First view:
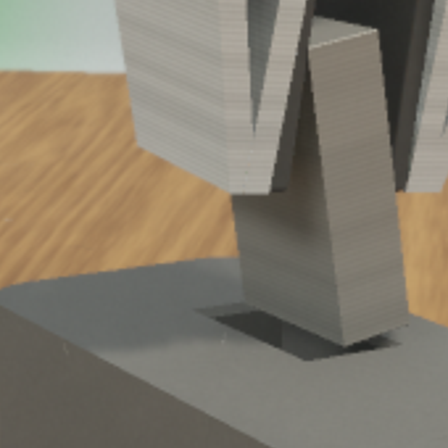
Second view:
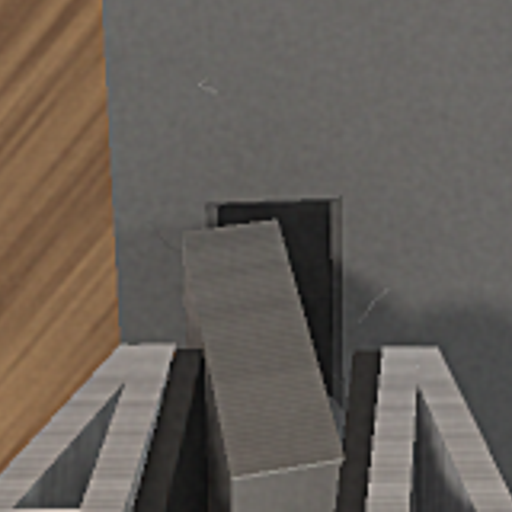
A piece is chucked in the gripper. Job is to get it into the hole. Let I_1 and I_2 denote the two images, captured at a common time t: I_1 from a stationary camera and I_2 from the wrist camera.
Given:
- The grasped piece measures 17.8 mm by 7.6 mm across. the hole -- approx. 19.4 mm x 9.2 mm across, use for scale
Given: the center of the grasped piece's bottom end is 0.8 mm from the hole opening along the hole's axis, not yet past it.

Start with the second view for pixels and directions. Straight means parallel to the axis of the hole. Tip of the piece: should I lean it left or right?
Right.

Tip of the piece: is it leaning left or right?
Left.

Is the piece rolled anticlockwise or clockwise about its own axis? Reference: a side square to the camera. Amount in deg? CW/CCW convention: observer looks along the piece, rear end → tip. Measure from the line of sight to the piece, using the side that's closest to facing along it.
Clockwise, 9°

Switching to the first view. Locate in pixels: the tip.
(325, 314)

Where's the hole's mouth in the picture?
(294, 326)

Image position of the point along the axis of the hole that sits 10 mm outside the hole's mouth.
(295, 225)

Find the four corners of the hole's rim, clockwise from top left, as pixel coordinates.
(203, 310), (281, 298), (391, 344), (309, 357)

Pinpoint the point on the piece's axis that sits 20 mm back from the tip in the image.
(300, 115)

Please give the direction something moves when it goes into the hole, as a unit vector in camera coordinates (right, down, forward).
[-0.01, 0.97, 0.25]

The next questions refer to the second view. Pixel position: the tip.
(232, 317)

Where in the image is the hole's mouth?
(276, 310)

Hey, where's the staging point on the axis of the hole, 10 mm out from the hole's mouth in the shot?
(276, 391)

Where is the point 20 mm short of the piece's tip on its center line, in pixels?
(270, 487)

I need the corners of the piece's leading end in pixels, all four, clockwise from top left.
(181, 231), (277, 218), (280, 400), (188, 414)

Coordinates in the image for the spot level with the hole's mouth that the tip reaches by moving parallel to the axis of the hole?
(232, 312)

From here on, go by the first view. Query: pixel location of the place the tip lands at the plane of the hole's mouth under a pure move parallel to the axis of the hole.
(325, 321)

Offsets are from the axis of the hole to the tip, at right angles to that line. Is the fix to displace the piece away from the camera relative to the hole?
No

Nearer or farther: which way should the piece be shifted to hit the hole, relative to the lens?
Nearer
